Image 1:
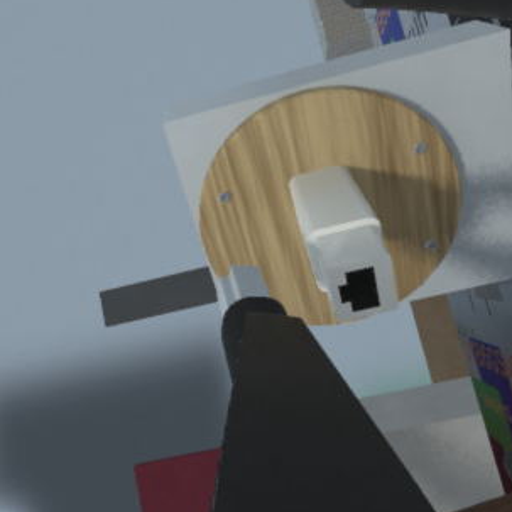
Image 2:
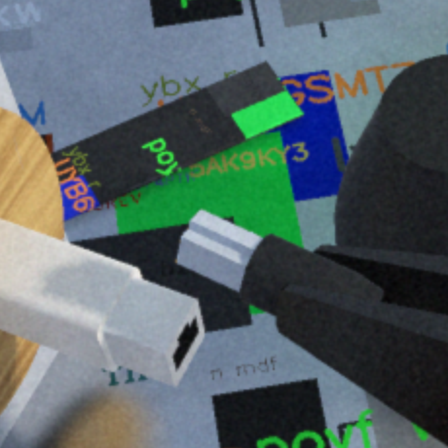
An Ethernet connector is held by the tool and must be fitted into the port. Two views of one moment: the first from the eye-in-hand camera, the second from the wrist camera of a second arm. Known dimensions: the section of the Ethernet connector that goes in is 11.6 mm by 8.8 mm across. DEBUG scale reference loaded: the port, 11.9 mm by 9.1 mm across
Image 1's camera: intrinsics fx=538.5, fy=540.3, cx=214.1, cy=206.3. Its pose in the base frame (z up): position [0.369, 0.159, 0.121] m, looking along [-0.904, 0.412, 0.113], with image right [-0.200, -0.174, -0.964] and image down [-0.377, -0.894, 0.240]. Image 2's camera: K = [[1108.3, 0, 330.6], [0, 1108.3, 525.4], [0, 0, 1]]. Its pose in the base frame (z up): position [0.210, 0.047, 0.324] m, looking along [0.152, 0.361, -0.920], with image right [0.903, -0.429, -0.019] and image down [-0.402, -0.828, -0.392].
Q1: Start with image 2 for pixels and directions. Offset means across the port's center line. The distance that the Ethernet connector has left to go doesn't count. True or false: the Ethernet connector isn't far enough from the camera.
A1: True
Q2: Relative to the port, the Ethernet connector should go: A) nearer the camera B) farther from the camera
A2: B
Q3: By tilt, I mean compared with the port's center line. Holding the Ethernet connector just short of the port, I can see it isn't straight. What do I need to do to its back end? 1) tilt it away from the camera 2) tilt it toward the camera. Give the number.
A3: 2
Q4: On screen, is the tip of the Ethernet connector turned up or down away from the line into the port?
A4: up
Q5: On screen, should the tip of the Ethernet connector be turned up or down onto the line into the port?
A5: down
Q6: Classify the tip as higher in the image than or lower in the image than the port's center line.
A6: Higher
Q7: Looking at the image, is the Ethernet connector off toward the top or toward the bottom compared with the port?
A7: It's off toward the top of the image.
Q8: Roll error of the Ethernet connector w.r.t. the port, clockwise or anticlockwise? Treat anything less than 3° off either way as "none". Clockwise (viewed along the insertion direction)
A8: Clockwise
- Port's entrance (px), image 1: (362, 289)
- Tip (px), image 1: (240, 286)
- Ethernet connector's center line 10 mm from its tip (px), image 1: (248, 310)
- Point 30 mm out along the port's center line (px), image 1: (401, 378)
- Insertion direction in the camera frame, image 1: [0.00, -0.43, 0.90]
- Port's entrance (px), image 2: (186, 343)
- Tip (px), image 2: (190, 236)
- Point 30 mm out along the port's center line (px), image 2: (304, 387)
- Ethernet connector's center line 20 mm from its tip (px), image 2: (275, 276)
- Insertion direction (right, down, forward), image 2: [-0.92, -0.36, 0.17]
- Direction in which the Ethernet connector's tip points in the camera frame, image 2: [-0.90, -0.43, 0.05]
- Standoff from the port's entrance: 0.8 mm
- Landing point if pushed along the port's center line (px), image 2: (187, 235)
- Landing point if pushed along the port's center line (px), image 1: (240, 284)
